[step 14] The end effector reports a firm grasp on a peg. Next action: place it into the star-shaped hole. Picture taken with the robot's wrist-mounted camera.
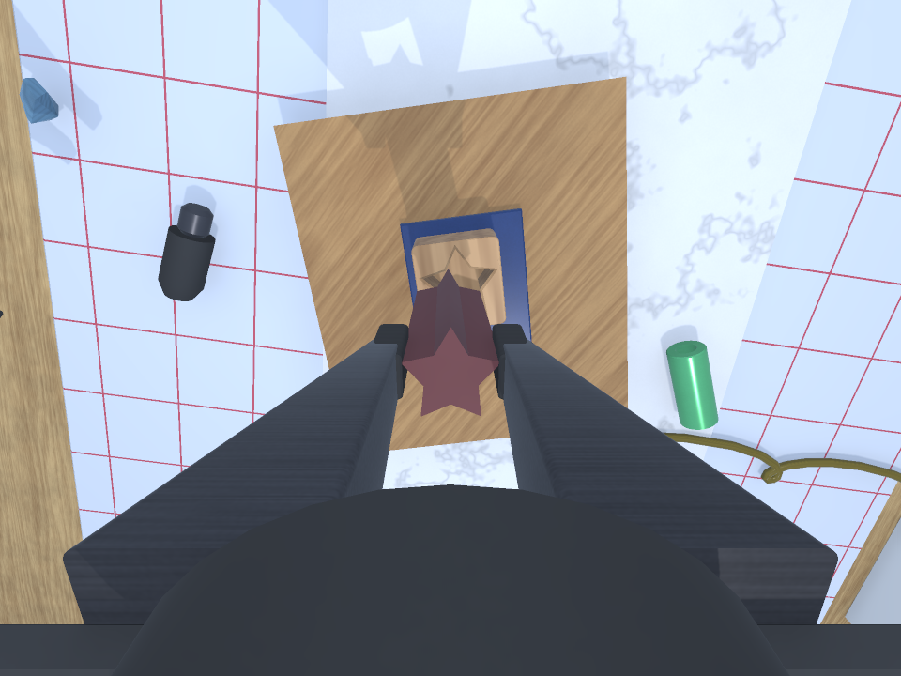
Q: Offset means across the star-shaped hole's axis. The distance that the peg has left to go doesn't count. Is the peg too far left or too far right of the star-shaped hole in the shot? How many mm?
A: Left, 5 mm
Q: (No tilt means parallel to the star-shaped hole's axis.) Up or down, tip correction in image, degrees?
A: Up 3.1°
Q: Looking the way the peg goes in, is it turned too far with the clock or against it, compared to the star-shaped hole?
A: With it
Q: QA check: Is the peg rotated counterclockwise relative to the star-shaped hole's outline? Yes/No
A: No
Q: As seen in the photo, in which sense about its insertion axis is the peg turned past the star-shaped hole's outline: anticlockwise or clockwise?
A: clockwise
